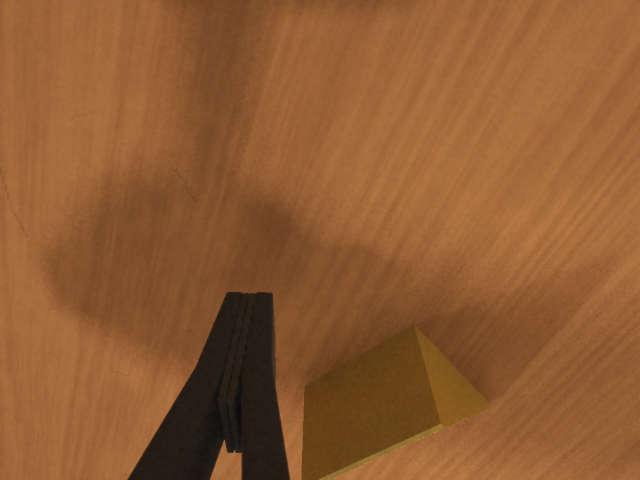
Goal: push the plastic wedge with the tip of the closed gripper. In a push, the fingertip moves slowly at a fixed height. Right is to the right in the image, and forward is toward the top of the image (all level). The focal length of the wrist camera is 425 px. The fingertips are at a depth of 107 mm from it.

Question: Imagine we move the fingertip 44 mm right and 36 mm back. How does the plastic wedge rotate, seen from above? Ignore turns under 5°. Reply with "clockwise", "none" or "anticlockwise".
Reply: clockwise
